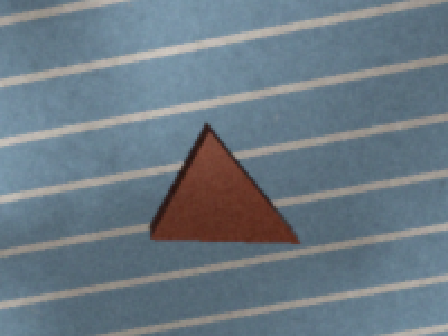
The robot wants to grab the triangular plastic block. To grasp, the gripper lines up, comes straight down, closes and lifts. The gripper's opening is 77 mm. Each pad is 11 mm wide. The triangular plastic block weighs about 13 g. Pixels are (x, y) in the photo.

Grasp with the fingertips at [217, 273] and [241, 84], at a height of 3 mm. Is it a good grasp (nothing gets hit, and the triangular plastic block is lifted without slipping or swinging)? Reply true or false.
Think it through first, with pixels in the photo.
Way in: clear.
The fingers overlap it by 9 mm from their tips.
Width at the pads: 37 mm
Once gripped, the pads press on it about 25° from head-on.
Weight: about 13 g
Center of mass: [218, 199], 4 mm horizontally from the middle of where it's gripped
The pads can hold that.
Answer: true
